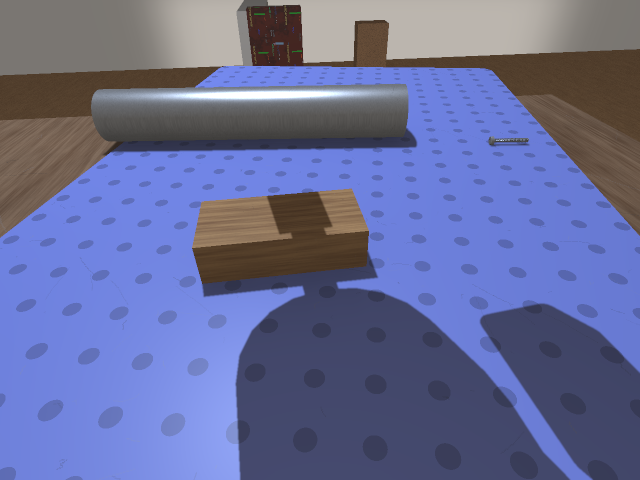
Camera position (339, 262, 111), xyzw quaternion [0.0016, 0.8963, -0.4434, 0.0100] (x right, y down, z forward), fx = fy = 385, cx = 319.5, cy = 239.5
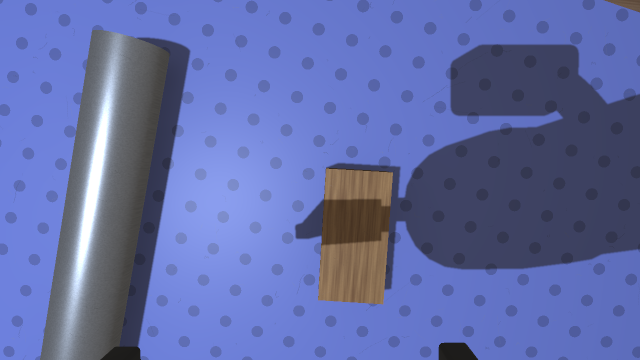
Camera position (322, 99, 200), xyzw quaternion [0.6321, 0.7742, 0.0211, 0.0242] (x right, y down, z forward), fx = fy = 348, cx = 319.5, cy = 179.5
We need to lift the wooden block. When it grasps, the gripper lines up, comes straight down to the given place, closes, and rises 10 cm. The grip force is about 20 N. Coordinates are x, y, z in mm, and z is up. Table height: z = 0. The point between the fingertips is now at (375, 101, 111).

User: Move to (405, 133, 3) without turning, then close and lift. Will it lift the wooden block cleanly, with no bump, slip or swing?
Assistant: No
